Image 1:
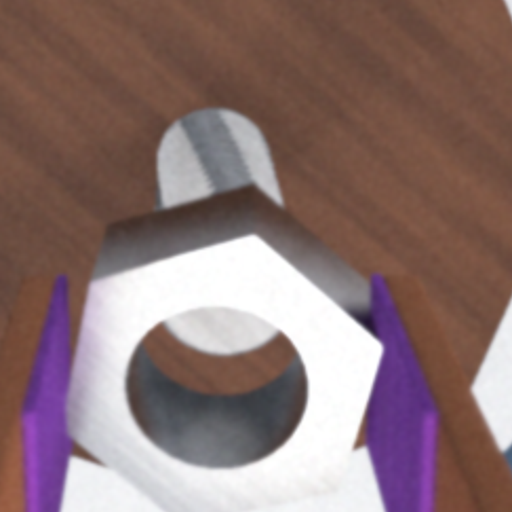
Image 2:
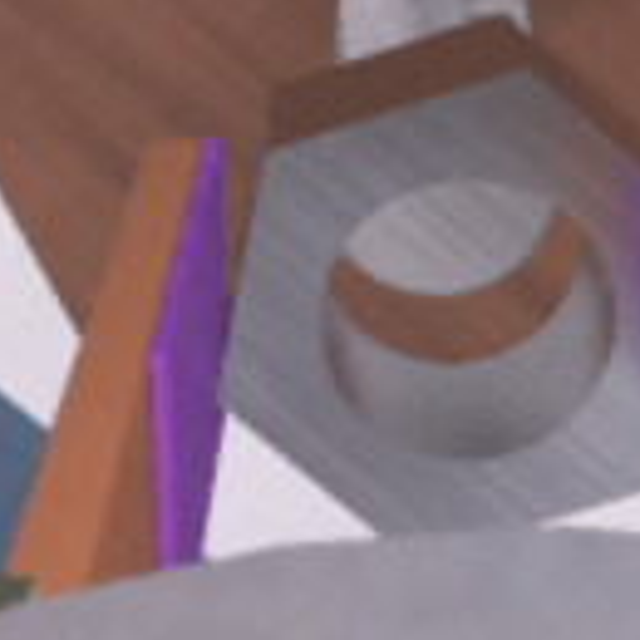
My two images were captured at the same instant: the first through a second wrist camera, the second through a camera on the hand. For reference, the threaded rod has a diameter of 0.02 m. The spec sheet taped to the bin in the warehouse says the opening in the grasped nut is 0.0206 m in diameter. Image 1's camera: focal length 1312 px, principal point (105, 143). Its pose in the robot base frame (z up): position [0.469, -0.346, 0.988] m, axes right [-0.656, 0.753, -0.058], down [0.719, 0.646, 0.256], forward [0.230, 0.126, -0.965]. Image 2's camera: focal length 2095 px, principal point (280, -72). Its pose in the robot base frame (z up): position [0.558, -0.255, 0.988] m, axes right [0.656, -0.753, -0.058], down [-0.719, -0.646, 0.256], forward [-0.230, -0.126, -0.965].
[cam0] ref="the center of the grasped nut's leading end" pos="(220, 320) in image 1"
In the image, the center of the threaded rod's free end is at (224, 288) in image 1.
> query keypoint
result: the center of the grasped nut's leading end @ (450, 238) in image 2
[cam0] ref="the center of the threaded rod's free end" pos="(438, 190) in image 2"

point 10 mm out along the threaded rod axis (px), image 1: (227, 318)
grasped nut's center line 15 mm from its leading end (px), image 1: (217, 379)
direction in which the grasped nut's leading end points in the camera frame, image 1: [0.11, -0.32, 0.94]
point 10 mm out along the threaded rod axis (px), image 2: (440, 239)
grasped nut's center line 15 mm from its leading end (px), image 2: (465, 311)
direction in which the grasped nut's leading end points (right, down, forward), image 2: [0.01, -0.19, 0.98]
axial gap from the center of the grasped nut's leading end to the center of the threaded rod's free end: 10 mm
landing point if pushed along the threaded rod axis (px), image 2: (447, 188)
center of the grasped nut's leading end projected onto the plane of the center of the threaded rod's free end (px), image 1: (218, 289)

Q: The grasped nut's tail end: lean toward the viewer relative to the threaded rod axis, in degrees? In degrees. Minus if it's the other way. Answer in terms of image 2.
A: 3.5

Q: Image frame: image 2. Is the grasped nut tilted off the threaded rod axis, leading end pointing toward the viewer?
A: no

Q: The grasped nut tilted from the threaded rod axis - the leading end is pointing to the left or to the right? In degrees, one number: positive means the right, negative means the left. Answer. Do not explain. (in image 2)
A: -3.1

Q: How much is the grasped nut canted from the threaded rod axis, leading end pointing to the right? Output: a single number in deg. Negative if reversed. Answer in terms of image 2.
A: -3.1

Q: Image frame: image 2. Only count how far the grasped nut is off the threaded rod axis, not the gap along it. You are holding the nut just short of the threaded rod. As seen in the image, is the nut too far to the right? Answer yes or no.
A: Yes

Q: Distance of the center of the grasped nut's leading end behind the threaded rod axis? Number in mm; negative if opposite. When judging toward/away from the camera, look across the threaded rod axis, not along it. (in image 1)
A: 0
